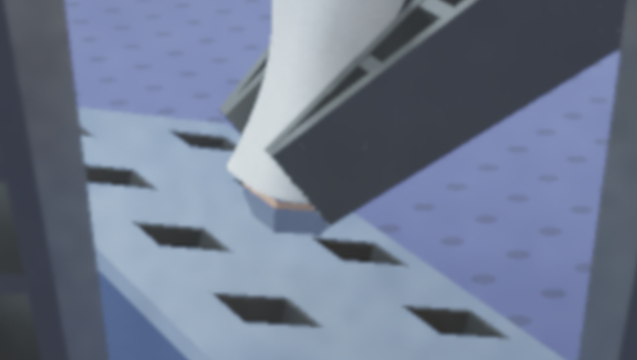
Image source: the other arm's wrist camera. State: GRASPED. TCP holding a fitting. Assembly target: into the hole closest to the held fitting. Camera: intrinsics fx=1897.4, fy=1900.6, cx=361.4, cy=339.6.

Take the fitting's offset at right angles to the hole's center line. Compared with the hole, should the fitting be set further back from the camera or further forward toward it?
Further forward
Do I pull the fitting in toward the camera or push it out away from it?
Pull it in toward the camera, 3 mm.
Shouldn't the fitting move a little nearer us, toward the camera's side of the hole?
Yes
